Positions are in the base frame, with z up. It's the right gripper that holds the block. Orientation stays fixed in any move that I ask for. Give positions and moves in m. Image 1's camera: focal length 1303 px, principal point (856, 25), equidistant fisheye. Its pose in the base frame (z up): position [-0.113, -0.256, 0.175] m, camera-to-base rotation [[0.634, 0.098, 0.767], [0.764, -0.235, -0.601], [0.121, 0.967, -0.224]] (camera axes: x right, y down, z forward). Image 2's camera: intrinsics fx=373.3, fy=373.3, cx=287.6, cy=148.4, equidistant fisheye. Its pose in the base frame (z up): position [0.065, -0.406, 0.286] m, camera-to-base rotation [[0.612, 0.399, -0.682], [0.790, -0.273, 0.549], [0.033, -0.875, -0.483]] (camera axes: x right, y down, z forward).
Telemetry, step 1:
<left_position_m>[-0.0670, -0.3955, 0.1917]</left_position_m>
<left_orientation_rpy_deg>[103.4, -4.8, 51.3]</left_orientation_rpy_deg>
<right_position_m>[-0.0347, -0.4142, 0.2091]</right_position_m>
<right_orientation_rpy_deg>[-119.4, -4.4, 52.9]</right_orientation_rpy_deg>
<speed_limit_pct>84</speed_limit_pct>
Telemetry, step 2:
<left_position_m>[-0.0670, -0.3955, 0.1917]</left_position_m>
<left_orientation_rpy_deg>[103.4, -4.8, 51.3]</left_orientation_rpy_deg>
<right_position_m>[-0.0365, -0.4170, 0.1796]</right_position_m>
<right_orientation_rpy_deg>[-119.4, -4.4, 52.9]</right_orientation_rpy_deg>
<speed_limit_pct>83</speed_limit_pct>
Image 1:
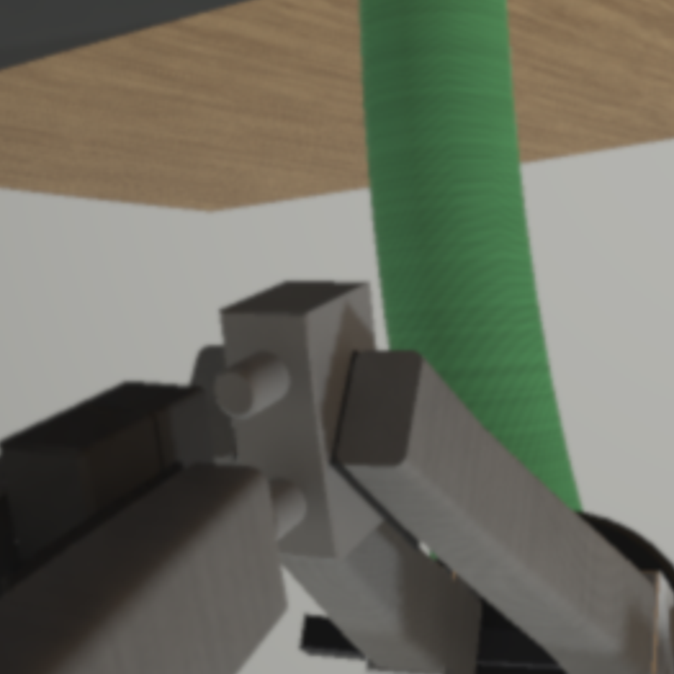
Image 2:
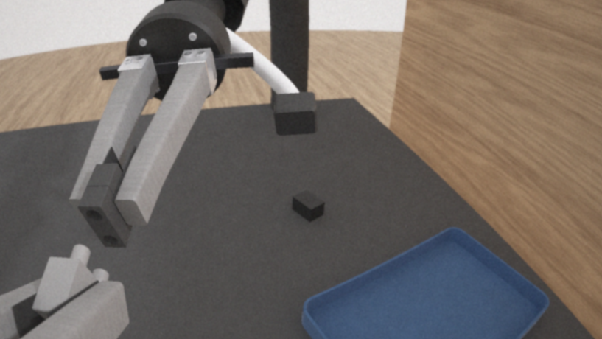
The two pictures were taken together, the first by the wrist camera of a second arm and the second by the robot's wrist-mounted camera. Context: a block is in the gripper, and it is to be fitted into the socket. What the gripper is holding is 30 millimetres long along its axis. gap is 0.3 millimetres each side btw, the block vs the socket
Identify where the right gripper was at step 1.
[-0.0347, -0.4142, 0.2091]
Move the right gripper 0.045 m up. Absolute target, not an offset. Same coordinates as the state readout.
[-0.0365, -0.4170, 0.2246]
